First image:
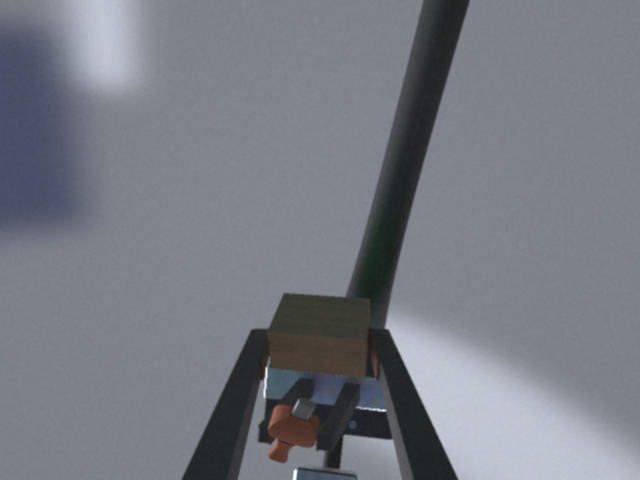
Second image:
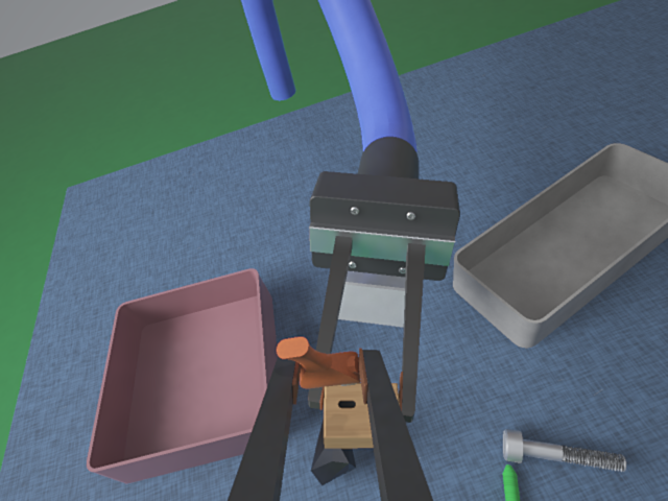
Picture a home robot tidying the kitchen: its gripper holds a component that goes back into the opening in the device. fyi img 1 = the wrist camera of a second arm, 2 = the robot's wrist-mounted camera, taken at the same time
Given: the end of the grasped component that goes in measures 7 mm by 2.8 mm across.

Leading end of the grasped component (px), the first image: (307, 402)
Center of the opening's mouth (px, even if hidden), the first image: (304, 353)
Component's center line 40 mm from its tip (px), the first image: (282, 447)
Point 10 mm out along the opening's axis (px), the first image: (305, 374)
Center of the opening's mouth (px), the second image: (346, 404)
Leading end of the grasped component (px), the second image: (348, 381)
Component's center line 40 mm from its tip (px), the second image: (305, 355)
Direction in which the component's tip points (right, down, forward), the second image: [0.35, 0.45, 0.82]
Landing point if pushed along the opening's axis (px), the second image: (346, 404)
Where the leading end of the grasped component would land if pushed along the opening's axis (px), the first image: (304, 353)
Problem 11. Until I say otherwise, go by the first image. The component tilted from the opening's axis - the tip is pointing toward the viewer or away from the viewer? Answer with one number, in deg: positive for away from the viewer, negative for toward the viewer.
-15
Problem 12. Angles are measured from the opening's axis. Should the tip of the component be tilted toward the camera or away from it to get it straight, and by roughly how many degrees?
Away from the camera, 15°
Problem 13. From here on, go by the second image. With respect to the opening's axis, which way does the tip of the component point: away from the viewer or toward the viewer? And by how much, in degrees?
Away, 13°
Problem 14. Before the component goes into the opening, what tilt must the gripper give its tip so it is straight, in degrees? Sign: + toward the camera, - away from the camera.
+13°
